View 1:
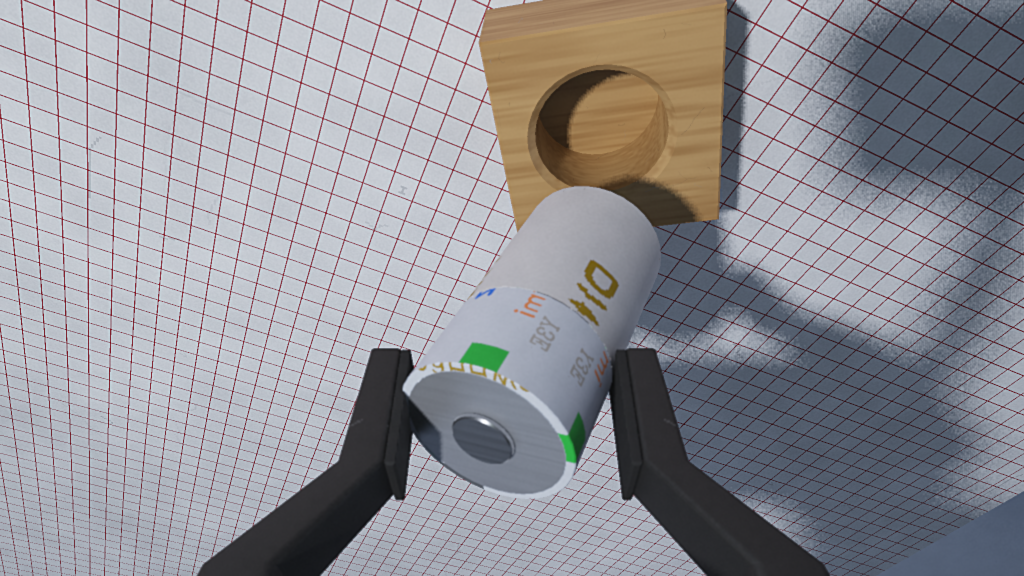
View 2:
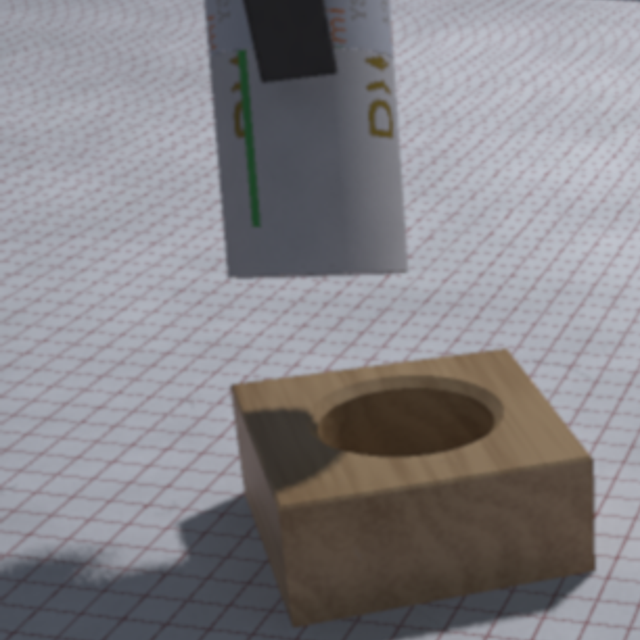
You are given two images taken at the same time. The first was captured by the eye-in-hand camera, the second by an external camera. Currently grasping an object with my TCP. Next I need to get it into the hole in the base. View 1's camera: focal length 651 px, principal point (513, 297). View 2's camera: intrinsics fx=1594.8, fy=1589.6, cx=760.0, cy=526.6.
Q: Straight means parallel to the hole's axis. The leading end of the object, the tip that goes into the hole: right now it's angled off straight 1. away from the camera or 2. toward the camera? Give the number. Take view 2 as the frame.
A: 2
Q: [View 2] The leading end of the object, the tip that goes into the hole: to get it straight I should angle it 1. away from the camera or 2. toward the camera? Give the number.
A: 1
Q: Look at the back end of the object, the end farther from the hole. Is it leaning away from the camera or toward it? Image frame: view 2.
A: Away
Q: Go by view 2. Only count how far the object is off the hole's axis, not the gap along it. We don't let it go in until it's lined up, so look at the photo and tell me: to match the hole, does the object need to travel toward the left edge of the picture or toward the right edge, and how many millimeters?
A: Toward the right edge, 14 mm
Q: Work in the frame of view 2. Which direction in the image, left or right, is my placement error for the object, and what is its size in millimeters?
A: Left, 14 mm
